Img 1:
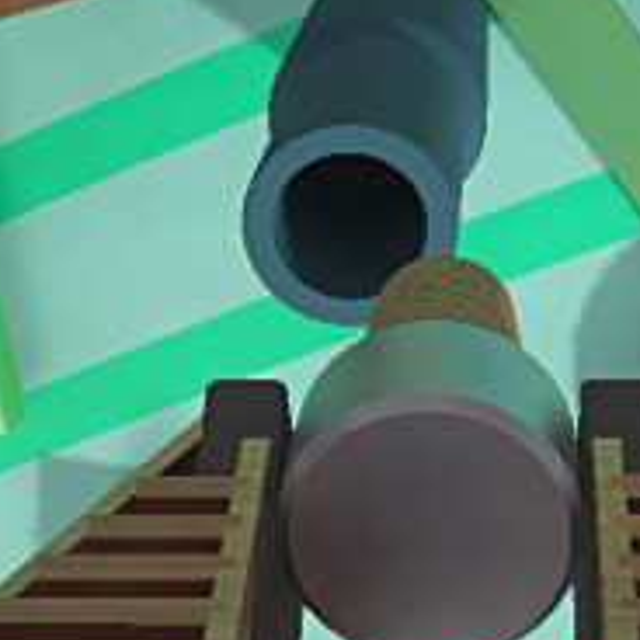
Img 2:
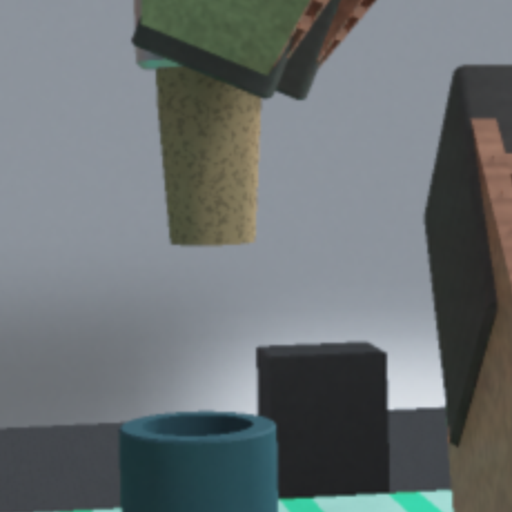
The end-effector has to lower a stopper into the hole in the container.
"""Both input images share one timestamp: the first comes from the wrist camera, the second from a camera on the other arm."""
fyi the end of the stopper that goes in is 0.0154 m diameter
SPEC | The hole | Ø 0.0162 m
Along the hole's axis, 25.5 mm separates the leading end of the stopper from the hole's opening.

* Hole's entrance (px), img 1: (349, 227)
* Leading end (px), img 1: (445, 321)
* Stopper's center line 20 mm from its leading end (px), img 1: (438, 413)
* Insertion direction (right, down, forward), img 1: [0.00, -0.49, 0.87]
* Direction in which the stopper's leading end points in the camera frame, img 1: [0.00, -0.49, 0.87]
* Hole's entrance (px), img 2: (197, 425)
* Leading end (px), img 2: (212, 242)
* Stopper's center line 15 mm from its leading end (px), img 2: (210, 141)
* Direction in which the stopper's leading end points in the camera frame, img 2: [0.03, 1.00, 0.07]
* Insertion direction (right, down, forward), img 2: [0.03, 1.00, 0.07]
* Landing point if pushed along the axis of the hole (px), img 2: (217, 411)
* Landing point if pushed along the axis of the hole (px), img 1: (451, 231)
